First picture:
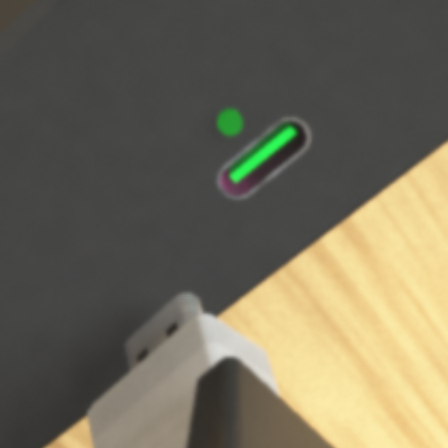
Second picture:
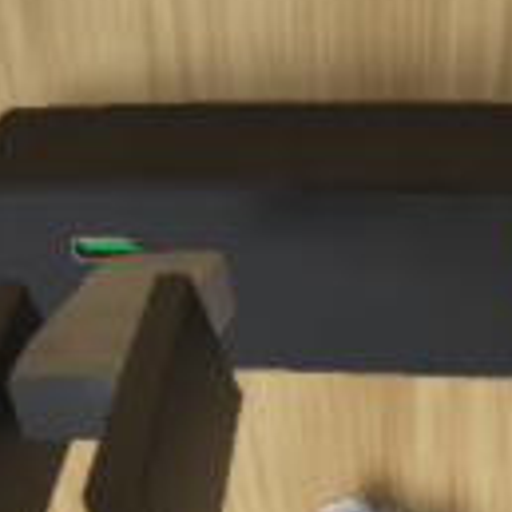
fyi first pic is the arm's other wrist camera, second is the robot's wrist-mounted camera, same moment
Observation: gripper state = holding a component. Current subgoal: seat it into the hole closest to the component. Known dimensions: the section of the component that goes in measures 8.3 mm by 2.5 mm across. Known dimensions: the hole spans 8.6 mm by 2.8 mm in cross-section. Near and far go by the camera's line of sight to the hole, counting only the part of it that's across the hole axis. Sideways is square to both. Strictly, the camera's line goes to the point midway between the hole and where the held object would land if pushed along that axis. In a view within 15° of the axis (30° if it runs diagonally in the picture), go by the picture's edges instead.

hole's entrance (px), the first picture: (263, 159)
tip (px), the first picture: (161, 323)
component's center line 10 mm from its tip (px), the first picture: (182, 406)
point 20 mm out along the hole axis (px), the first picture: (282, 291)
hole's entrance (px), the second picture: (103, 250)
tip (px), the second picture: (194, 258)
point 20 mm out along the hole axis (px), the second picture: (43, 358)
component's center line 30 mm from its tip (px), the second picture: (86, 389)
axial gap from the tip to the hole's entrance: 5.7 mm
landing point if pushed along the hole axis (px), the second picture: (208, 229)
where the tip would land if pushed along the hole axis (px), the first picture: (161, 286)
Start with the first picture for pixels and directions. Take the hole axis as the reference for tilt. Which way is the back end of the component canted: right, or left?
It's canted right.
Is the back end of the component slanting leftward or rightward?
It slants rightward.
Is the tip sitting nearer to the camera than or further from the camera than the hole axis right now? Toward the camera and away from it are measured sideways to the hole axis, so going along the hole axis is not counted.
further
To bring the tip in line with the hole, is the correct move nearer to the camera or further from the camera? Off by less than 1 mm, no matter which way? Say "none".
nearer
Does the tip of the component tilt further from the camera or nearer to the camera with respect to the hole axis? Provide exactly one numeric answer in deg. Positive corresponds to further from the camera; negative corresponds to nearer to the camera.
-9
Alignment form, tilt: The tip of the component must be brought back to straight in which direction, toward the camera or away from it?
The tip must be brought back 9° away from the camera.
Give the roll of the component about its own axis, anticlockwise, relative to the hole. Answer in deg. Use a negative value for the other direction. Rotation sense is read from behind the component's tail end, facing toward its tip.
4
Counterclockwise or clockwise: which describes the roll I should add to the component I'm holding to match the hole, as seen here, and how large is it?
Clockwise, 4°.
